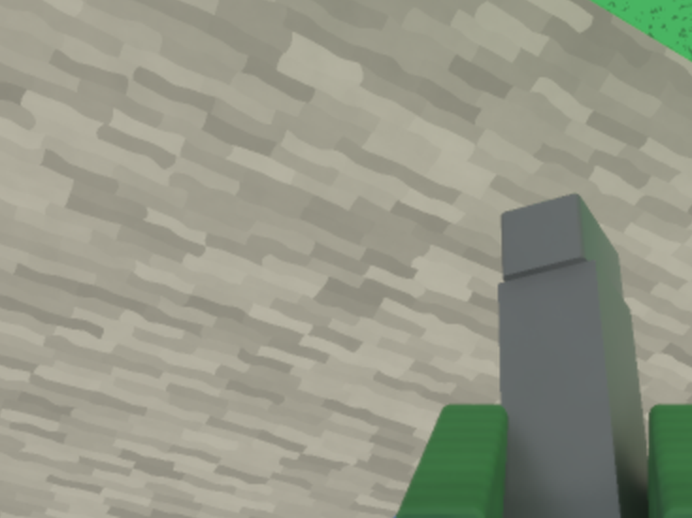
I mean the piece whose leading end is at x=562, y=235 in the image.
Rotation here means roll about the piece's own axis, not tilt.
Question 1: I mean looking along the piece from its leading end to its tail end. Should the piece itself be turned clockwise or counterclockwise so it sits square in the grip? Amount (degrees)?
Counterclockwise, 19°

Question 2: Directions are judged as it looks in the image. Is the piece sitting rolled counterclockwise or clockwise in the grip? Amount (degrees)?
Counterclockwise, 19°

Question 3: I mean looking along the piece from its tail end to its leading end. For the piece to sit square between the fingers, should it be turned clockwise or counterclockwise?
Clockwise

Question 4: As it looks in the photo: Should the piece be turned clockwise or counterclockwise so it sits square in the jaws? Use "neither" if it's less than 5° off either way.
Clockwise
